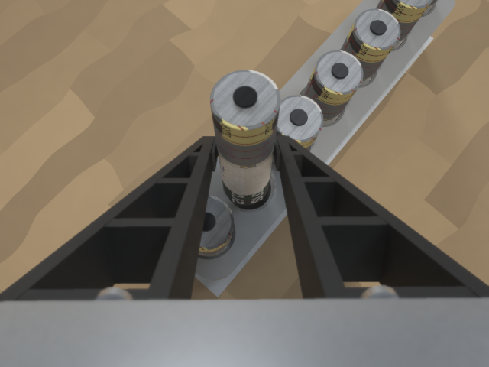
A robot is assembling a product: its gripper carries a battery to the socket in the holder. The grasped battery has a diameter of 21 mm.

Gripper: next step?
Swing the battery's tail end 3° right and 7° toward the bottom of the picture, pivoting on its leading end. Move the battery 0.17 cm right. Then push it straight in.
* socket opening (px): (248, 186)
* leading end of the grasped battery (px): (245, 184)
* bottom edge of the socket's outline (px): (248, 209)
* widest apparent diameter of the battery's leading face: 46 px
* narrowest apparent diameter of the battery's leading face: 42 px
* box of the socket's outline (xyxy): [226, 165, 271, 209]
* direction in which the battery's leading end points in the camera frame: [0.01, 0.36, 0.93]
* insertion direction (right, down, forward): [-0.05, 0.24, 0.97]

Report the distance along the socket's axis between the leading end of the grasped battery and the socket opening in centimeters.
Can't tell exactly when looking along the axis: roughly 0.00 to 1.50 cm. A side view would help.
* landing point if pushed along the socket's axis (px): (245, 186)
